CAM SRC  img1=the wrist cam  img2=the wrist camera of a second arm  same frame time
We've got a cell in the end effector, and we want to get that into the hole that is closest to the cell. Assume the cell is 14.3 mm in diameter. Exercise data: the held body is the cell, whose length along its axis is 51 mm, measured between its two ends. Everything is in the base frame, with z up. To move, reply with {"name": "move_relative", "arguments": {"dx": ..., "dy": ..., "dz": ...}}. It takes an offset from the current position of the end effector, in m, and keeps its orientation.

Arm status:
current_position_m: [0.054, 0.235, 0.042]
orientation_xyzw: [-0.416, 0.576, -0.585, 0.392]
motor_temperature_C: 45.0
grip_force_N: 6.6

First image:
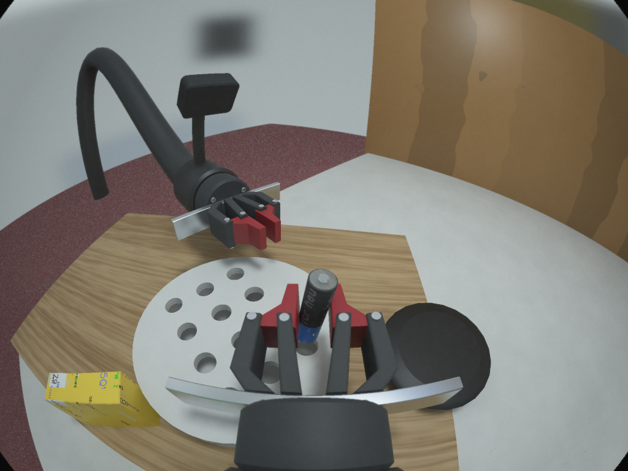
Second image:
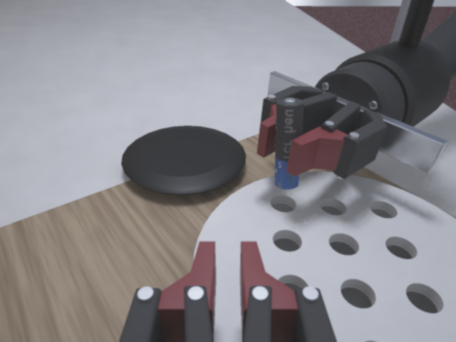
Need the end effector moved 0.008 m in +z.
{"name": "move_relative", "arguments": {"dx": 0.000, "dy": 0.000, "dz": 0.008}}
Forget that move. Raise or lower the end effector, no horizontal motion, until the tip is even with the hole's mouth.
{"name": "move_relative", "arguments": {"dx": 0.000, "dy": 0.000, "dz": -0.015}}
